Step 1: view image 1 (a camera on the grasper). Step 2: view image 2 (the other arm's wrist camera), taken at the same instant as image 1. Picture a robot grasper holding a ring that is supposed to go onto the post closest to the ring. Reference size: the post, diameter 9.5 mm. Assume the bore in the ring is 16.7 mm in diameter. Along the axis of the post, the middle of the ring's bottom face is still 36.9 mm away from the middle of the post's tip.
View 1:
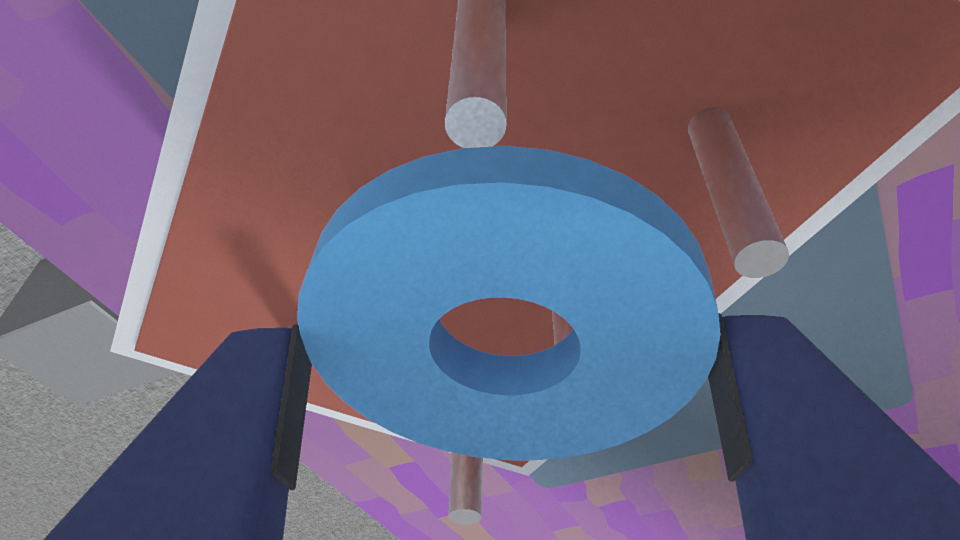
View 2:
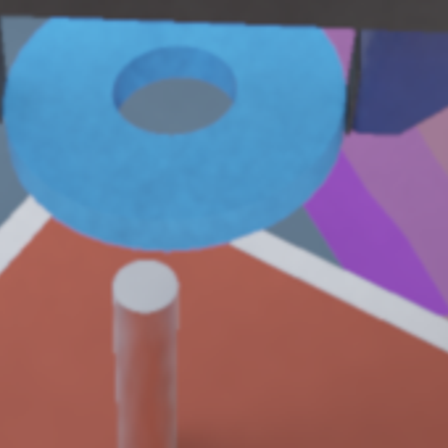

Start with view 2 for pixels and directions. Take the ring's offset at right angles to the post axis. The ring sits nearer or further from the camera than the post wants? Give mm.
Nearer, 1.8 mm.

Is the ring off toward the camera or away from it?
toward

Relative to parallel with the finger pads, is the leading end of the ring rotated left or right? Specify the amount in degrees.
Right, 4°

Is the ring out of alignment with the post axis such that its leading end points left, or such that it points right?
Right

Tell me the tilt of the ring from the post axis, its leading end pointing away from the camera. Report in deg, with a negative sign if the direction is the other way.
-1
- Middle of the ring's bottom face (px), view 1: (506, 310)
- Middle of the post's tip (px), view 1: (475, 124)
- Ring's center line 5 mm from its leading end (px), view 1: (504, 343)
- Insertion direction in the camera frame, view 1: [0.02, -0.70, 0.72]
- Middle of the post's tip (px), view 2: (145, 285)
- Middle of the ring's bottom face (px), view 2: (177, 121)
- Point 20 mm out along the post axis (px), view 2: (144, 195)
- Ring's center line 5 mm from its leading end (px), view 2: (175, 94)
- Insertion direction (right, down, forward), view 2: [-0.03, 0.79, 0.61]
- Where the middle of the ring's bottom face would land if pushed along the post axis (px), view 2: (176, 295)
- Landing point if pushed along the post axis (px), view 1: (505, 132)

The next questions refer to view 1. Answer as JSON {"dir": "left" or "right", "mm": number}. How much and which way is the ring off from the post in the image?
{"dir": "right", "mm": 4.7}

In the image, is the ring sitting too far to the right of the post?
Yes
